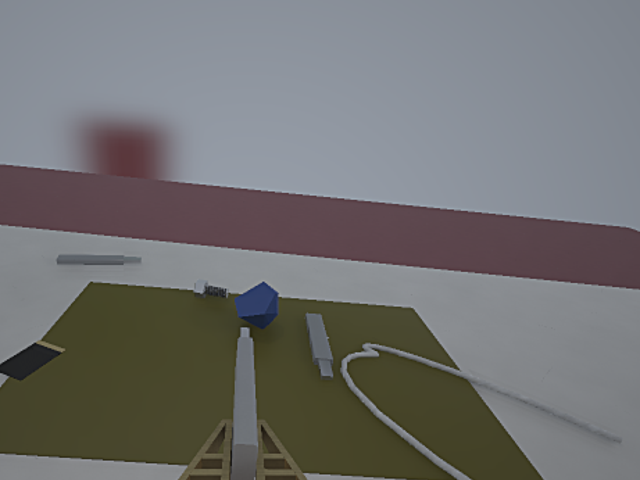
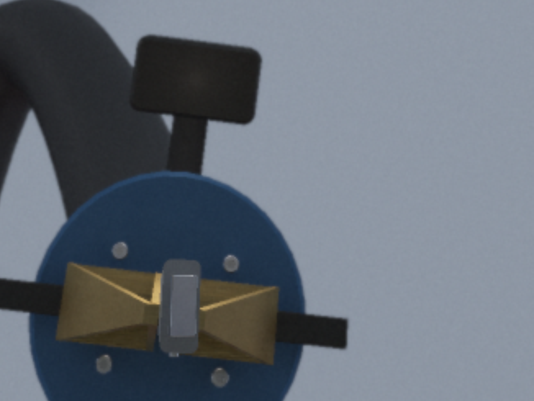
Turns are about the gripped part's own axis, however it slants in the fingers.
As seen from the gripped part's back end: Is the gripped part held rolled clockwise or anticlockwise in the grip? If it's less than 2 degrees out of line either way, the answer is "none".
clockwise
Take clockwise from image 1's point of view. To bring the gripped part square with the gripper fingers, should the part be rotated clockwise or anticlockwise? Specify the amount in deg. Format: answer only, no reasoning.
5 degrees anticlockwise
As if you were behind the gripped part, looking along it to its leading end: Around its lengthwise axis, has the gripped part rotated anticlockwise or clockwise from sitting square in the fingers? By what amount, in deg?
5 degrees clockwise
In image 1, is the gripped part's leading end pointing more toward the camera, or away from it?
away
